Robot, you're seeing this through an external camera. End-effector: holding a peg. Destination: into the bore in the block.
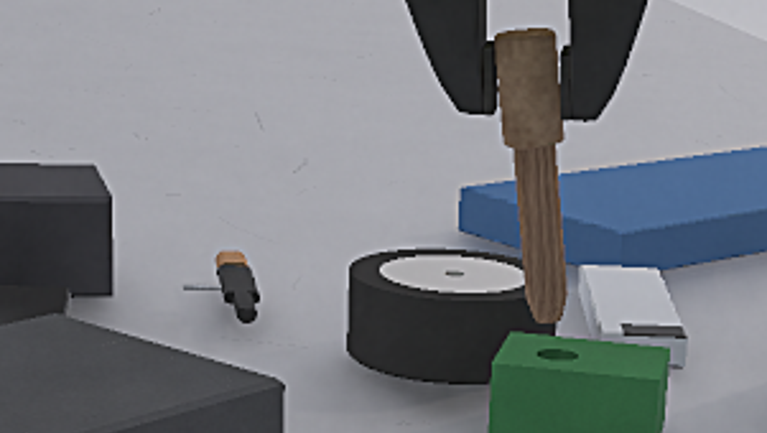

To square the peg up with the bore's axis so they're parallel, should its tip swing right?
no
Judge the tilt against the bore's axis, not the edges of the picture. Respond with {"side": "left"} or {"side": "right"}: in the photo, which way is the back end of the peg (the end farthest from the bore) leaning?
{"side": "left"}
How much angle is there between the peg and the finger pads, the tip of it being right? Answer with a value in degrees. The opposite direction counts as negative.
6
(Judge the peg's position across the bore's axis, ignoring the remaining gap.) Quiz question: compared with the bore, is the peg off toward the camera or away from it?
Toward it
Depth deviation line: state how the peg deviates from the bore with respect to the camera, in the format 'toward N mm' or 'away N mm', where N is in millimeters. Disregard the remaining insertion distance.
toward 5.3 mm
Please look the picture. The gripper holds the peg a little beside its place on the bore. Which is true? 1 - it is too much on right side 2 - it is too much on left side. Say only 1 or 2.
2
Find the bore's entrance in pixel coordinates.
(557, 354)
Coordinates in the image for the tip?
(548, 320)
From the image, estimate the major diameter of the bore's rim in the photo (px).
43 px
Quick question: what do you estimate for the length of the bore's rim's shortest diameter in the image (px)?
12 px
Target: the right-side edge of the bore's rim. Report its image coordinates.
(578, 356)
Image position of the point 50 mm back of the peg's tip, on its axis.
(529, 93)
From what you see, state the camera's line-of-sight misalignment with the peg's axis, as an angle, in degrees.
76°
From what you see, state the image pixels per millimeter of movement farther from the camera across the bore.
1.2
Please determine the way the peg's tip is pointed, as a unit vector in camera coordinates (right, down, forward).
[0.07, 0.92, 0.39]
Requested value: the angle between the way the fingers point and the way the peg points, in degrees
15°
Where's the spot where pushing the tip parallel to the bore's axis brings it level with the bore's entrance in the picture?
(546, 360)
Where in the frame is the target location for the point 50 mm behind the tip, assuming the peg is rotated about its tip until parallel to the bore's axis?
(563, 93)
